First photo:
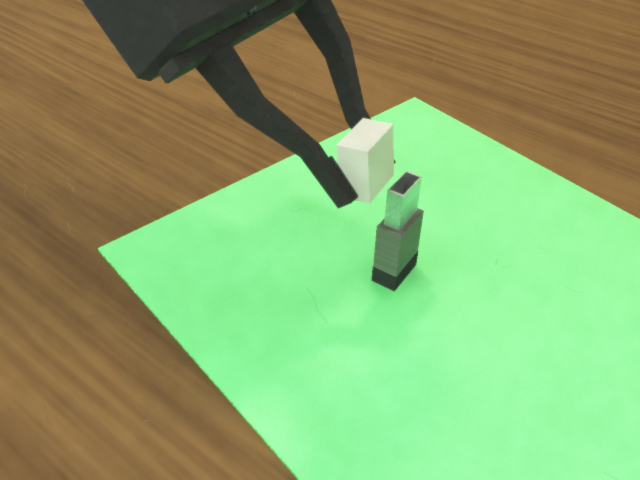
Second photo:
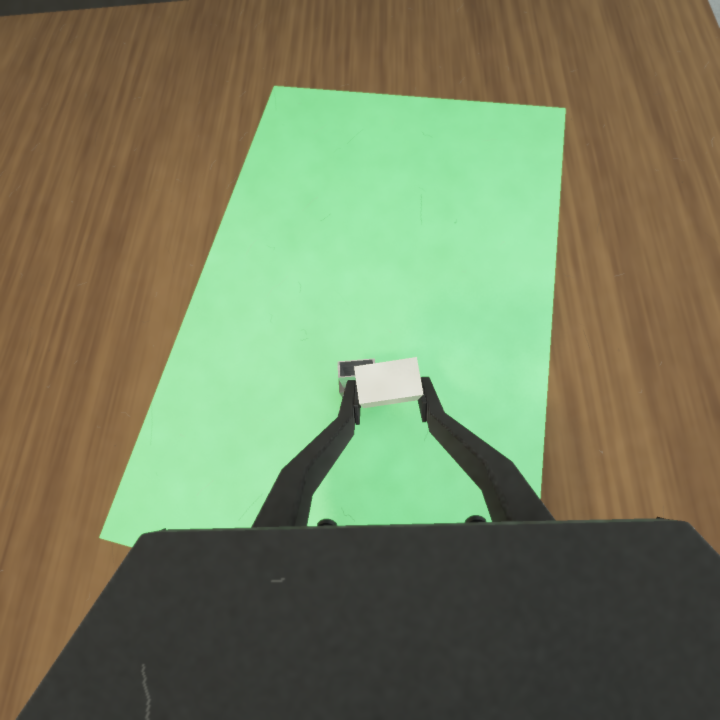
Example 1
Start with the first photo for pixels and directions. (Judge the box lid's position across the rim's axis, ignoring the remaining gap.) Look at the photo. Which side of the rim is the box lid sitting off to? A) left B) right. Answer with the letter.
A

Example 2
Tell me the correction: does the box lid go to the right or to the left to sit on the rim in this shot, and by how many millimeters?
To the right, 17.6 millimeters

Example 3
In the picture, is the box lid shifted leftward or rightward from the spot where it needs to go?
It's shifted leftward.

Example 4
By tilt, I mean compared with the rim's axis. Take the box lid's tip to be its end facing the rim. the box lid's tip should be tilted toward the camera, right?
no

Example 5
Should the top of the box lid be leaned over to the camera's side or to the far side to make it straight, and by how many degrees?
To the camera's side, 3 degrees.

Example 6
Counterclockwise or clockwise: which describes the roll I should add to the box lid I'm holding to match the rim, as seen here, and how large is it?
Clockwise, 4°.

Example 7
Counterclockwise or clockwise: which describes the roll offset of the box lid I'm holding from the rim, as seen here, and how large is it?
Counterclockwise, 4°.

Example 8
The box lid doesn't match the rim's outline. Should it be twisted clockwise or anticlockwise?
clockwise

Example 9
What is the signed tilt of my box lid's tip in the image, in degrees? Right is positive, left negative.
6°

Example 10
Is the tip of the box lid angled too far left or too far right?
Too far right

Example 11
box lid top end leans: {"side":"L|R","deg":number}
{"side":"L","deg":6}

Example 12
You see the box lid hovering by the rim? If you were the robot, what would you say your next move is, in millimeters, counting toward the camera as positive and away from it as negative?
-7.8 mm

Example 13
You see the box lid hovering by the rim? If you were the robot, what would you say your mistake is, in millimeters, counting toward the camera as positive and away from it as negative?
+7.8 mm

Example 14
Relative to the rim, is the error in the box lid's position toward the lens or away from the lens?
Toward the lens

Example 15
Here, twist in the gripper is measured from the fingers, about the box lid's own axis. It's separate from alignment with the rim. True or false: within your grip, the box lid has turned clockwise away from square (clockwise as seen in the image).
False

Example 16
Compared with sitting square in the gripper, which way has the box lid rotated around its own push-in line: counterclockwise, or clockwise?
It has rotated counterclockwise, by 6 degrees.

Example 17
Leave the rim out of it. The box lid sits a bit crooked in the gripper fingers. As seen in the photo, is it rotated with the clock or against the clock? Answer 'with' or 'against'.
against
